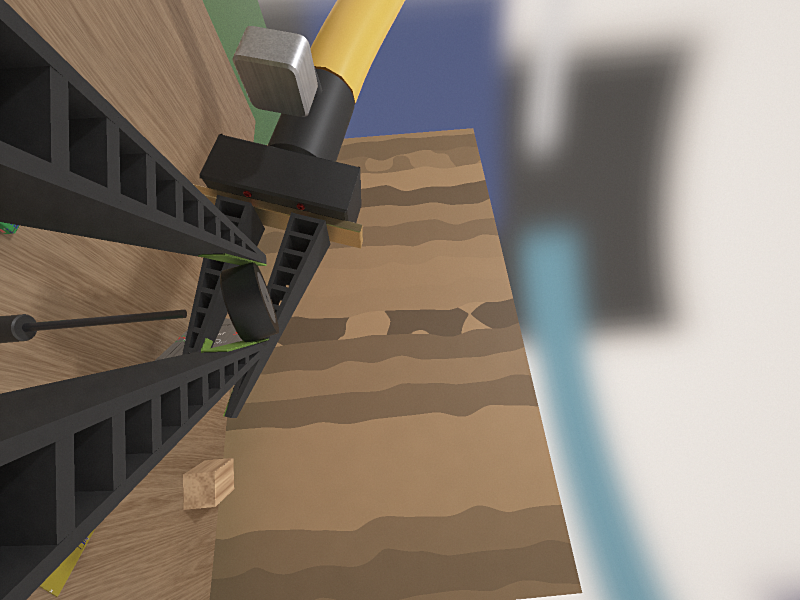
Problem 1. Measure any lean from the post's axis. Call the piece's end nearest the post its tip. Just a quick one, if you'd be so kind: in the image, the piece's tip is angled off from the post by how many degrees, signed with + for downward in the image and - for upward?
+13°

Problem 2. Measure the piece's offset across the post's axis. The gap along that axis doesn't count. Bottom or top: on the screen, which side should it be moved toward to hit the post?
bottom

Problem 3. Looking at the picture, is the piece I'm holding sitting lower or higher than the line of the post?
higher

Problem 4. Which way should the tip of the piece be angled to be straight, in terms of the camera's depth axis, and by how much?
Away from the camera, 12°

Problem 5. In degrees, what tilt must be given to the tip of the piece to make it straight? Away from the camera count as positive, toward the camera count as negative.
+12°

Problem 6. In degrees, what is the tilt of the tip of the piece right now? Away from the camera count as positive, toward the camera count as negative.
-12°

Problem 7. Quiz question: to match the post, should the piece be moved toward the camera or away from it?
Toward it

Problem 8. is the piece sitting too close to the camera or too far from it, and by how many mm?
too far from the camera, 1.7 mm

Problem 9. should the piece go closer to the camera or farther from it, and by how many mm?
closer to the camera, 1.7 mm
